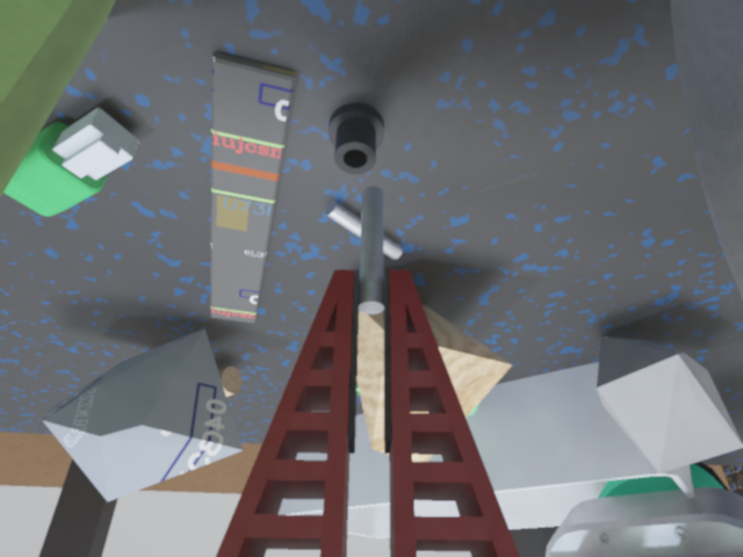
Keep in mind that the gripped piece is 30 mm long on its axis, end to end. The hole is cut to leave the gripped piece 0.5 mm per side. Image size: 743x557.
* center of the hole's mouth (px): [355, 158]
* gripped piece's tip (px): [372, 193]
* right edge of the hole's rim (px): [367, 159]
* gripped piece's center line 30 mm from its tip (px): [371, 307]
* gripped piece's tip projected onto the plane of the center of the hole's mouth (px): [373, 161]
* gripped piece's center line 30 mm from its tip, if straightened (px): [371, 306]
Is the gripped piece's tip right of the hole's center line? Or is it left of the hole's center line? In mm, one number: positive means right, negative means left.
4.3
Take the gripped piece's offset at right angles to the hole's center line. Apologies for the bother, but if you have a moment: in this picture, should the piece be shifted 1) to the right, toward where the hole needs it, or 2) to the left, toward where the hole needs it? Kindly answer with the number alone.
2
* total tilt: 1°
